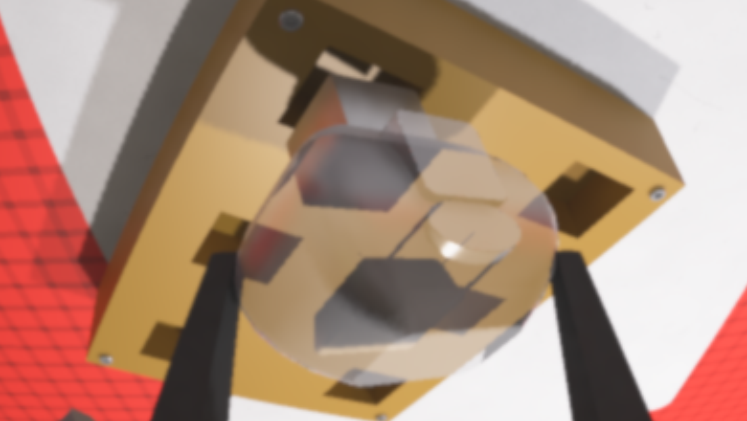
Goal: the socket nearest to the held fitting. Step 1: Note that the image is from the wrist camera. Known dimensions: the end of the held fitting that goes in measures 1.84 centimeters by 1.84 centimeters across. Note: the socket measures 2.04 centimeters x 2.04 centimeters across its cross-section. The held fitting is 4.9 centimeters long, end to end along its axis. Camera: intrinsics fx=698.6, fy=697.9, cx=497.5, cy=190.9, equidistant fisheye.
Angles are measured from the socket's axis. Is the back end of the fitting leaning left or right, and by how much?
Right, 13°

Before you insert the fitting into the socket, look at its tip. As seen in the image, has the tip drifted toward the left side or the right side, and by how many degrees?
The left side, 13 degrees

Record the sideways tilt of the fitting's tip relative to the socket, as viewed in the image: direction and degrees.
Left, 13°

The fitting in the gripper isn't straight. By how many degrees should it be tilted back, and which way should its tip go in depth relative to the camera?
9°, tip away from the camera

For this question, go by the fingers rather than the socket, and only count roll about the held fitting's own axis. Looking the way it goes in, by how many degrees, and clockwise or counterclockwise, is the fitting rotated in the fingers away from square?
It's rotated 32° clockwise away from square.
